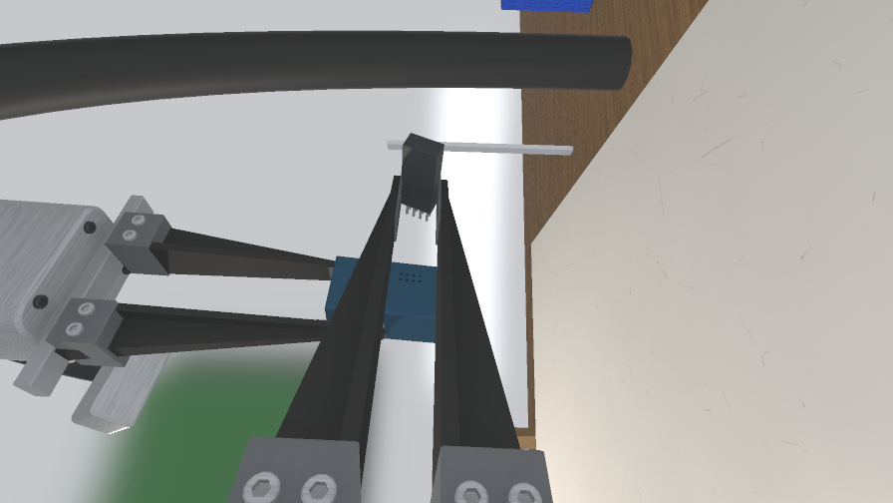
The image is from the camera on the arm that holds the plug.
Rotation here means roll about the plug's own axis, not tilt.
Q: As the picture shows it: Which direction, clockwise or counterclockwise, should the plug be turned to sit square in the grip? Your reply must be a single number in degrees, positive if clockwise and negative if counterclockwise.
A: -19.6
